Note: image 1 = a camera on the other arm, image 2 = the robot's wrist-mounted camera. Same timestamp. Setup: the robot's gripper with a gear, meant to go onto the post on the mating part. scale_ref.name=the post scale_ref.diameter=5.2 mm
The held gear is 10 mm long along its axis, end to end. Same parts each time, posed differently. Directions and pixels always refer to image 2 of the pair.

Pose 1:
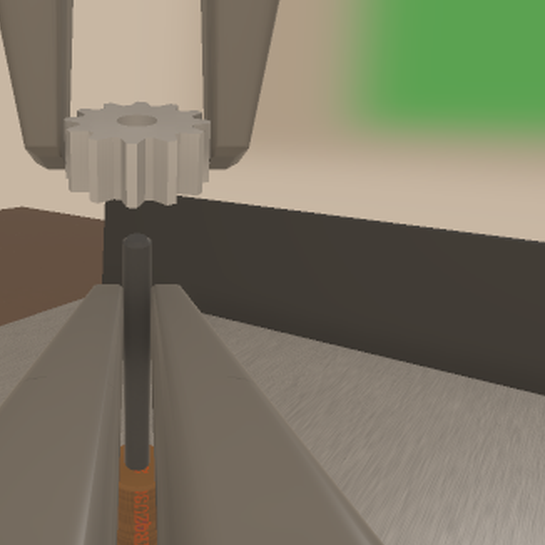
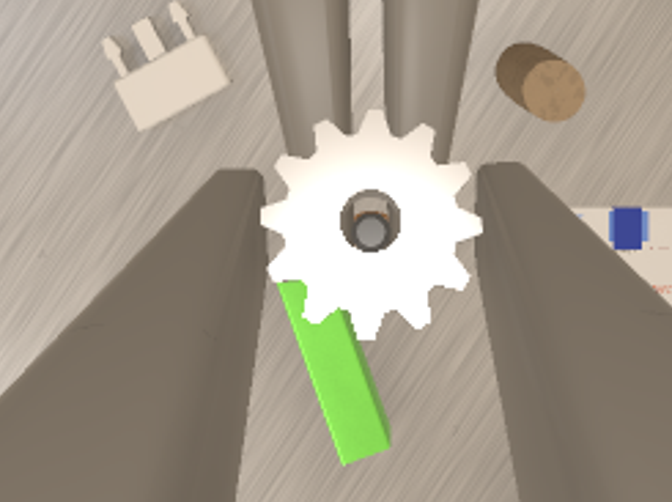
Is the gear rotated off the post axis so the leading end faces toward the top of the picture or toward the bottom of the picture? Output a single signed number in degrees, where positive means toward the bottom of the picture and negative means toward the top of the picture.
0
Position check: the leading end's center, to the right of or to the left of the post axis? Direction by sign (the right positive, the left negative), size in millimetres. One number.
0.0
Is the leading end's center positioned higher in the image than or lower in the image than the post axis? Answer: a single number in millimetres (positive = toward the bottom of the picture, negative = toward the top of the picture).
0.0
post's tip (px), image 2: (370, 232)

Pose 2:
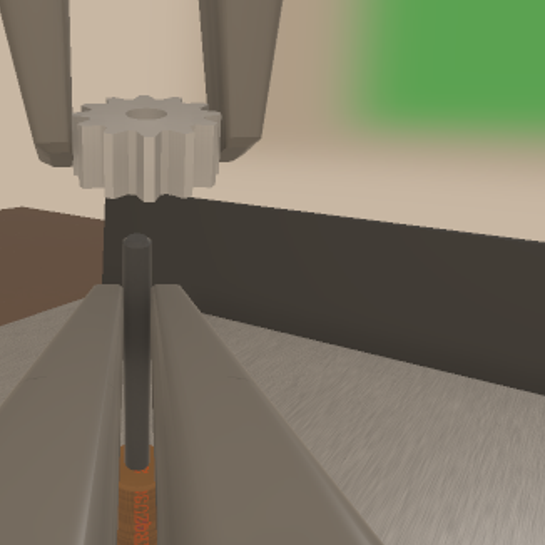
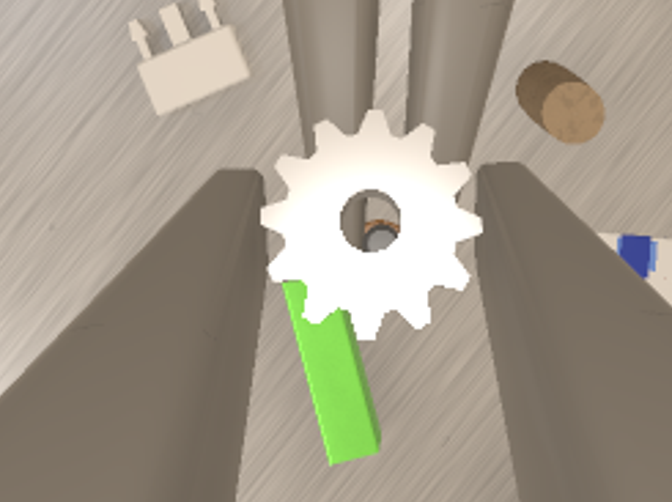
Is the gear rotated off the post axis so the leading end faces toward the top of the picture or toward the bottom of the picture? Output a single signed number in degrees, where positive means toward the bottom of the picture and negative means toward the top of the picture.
0
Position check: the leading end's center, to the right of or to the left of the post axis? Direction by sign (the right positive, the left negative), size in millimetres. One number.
-1.4
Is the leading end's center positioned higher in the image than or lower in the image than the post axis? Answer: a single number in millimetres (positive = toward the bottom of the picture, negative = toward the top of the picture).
-1.4
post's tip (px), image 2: (382, 244)

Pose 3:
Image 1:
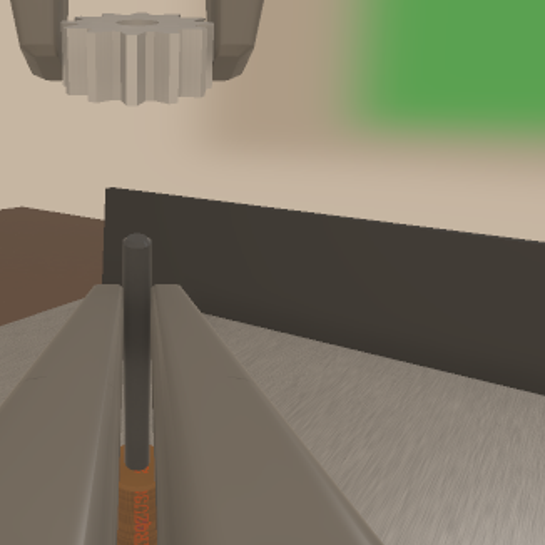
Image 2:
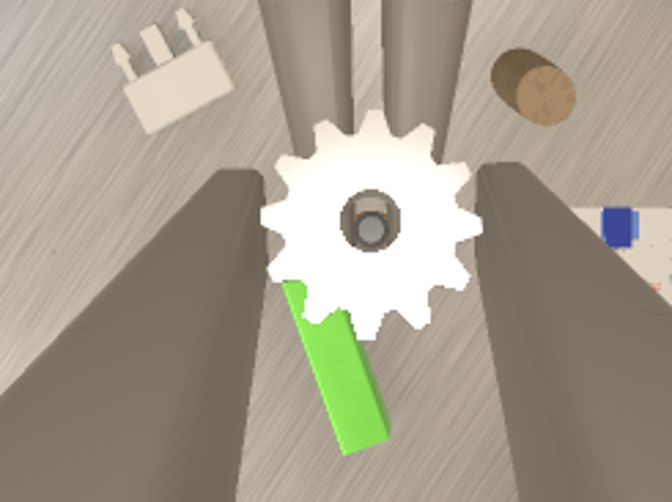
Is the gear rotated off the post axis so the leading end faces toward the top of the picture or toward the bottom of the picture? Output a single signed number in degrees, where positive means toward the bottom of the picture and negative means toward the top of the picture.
0
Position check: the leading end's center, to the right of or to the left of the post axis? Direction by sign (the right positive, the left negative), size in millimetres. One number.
0.0
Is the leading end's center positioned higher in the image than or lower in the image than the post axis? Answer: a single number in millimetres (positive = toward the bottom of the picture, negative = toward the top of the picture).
1.2
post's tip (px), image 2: (371, 229)

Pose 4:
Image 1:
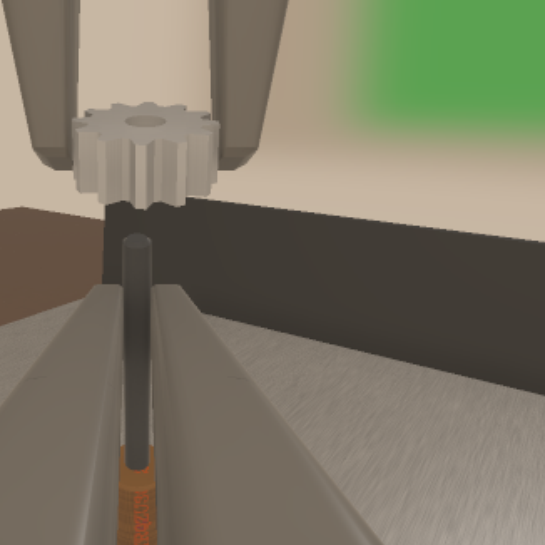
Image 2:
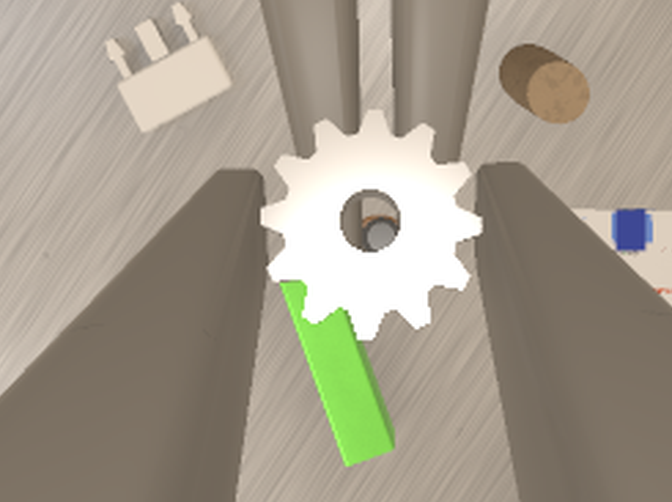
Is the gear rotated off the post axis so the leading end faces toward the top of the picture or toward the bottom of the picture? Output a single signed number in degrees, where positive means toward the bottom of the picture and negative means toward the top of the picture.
0
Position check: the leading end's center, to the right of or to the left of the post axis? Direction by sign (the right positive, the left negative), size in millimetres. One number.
-1.4
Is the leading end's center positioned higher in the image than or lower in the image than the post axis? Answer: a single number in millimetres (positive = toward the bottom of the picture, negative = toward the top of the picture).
-0.6
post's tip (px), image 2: (381, 237)

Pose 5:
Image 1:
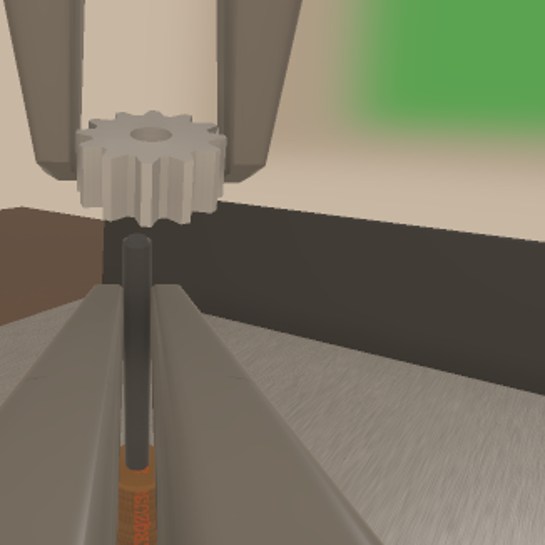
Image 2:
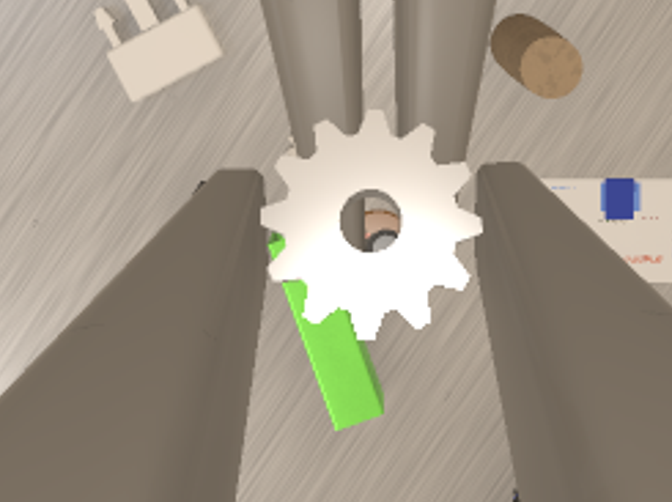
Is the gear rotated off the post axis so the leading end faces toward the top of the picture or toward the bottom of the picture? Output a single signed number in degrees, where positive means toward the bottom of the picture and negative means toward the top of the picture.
3
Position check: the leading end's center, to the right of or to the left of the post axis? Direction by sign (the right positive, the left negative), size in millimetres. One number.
-2.2
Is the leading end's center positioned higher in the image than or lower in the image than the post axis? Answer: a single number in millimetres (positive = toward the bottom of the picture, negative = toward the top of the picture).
-2.7
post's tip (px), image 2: (386, 249)
